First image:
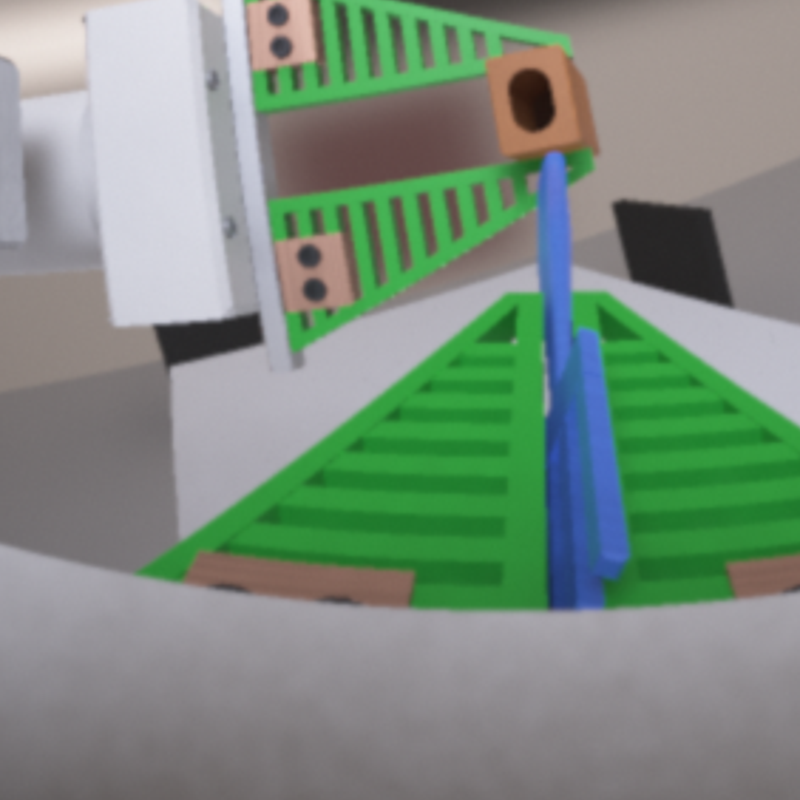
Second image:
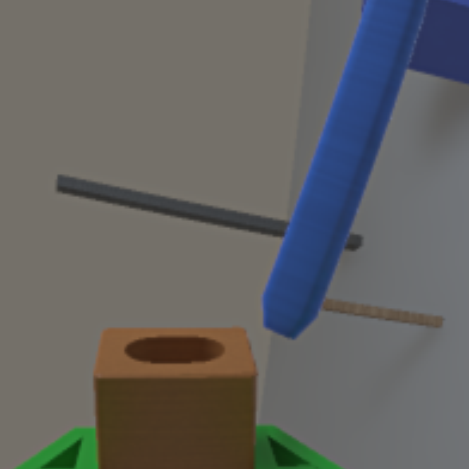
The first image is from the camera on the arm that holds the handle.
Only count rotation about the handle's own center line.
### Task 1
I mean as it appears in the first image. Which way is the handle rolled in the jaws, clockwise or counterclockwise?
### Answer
clockwise
